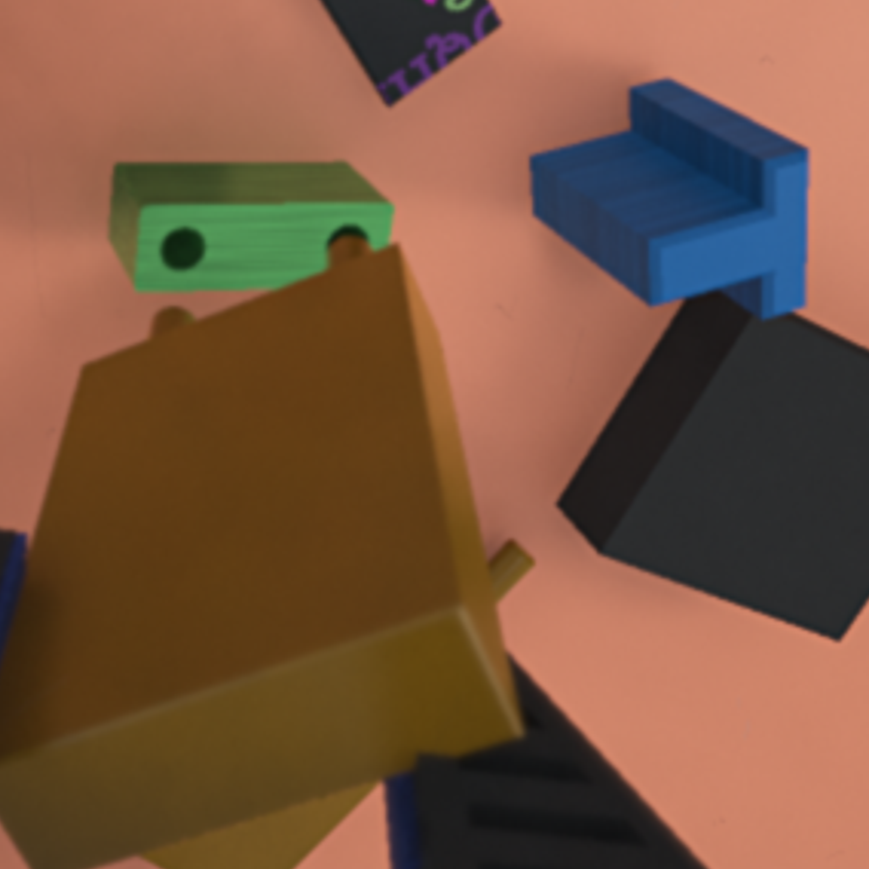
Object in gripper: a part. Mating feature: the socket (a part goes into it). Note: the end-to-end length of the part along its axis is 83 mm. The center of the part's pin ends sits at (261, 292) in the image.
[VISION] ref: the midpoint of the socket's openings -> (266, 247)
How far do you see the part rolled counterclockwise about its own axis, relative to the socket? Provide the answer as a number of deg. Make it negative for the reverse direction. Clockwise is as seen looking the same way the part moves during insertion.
30
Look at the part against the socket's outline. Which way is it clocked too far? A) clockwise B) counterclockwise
B
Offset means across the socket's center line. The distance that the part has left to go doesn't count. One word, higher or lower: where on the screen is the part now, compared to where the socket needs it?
higher
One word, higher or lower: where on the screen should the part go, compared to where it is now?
lower
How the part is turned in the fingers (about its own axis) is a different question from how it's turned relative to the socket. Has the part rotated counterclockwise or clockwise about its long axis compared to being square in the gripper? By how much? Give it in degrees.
counterclockwise, 30°
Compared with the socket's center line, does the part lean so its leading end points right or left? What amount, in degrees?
right, 19°
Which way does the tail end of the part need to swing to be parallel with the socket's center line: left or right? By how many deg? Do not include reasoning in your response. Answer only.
right, 19°
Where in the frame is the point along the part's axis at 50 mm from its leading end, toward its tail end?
(251, 510)
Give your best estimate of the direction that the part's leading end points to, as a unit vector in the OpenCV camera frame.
[0.05, -0.36, 0.93]
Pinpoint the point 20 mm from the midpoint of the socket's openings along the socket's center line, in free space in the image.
(313, 306)
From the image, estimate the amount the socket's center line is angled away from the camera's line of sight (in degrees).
29°
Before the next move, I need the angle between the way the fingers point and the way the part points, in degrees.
0°
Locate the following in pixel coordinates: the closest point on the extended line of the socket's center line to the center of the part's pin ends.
(310, 303)
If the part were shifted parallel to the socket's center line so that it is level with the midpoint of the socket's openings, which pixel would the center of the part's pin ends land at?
(220, 236)
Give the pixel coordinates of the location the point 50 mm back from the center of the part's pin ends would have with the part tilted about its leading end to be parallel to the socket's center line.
(413, 502)
